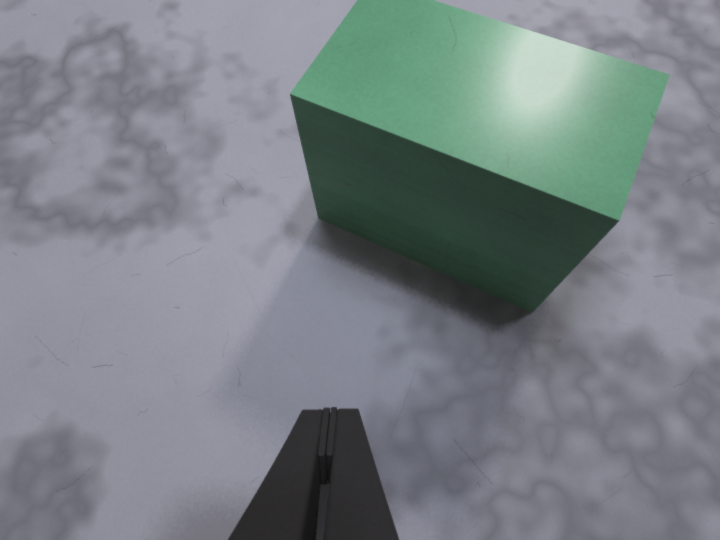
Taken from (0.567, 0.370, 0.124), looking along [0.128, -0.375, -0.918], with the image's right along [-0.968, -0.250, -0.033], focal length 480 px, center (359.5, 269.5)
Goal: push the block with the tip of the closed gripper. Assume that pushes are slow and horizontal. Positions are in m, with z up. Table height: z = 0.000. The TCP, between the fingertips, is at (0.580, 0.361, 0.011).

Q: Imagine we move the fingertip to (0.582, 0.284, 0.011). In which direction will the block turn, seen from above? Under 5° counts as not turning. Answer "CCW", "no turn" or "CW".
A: CW
